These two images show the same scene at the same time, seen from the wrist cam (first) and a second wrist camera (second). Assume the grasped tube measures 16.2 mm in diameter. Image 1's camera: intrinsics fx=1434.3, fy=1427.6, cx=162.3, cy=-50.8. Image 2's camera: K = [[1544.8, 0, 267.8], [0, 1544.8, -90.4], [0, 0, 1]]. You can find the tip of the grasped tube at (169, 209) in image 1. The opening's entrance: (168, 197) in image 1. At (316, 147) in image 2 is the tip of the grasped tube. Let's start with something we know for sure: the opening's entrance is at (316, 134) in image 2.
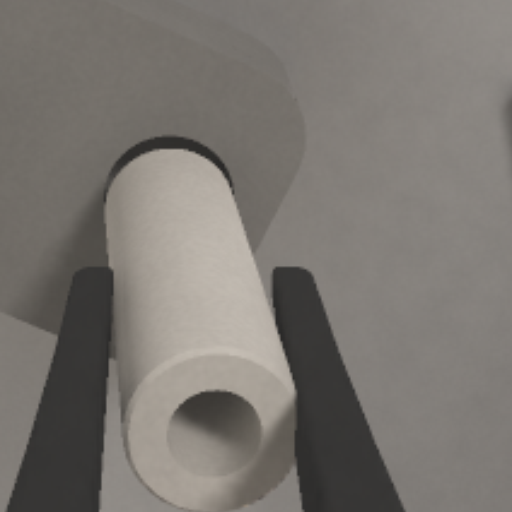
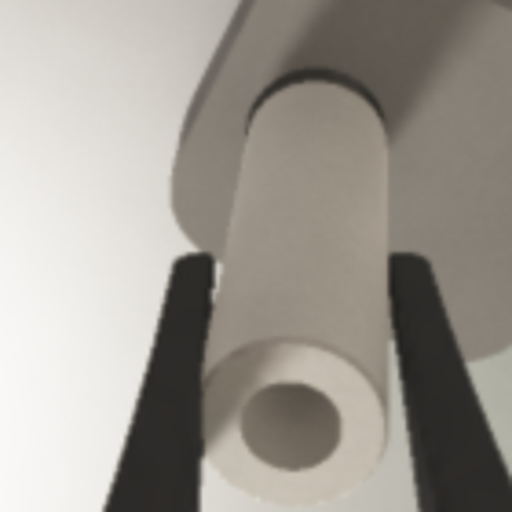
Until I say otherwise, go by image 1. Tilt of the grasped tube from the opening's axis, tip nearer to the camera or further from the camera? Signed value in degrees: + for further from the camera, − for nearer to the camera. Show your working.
If it were straight, the grasped tube would be seen about 23° from end-on
It's seen about 22° from end-on
Its tail end leans 23 - 22 = 1° nearer to the camera, so its tip points further from the camera
Final answer: 1

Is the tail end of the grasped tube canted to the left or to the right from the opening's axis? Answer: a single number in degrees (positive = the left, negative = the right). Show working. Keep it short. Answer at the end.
Tip at (169, 209)
50 mm back along its center line: (209, 409)
If it were straight, that would be at (186, 423)
The difference has a component of 23.6 px to the right
At about 10.95 px/mm, that's 23.6 / 10.95 = 2.2 mm
Its tail end leans asin(2.2 / 50) = 3° that way, so its tip points to the left
Final answer: -3
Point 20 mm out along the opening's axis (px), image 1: (174, 264)
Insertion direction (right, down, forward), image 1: [-0.03, -0.21, 0.98]
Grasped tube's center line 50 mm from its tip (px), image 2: (293, 396)
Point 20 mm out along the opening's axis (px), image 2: (316, 207)
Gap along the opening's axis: 4.0 mm
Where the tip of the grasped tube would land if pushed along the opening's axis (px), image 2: (316, 133)
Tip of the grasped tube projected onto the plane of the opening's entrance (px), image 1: (168, 197)

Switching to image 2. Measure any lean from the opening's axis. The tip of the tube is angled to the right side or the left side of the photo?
It is angled to the right side.

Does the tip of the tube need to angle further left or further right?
Further left
